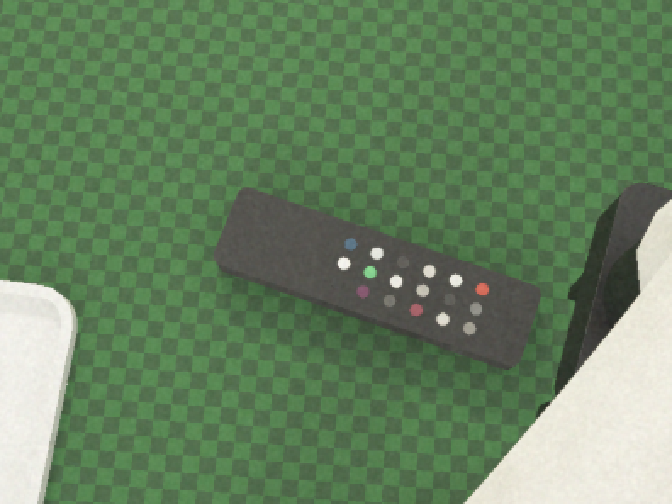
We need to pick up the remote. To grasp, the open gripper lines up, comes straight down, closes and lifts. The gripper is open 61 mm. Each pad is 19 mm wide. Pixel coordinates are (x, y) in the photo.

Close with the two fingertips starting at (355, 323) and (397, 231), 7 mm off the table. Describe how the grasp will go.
It's held firmly, and lifts cleanly.
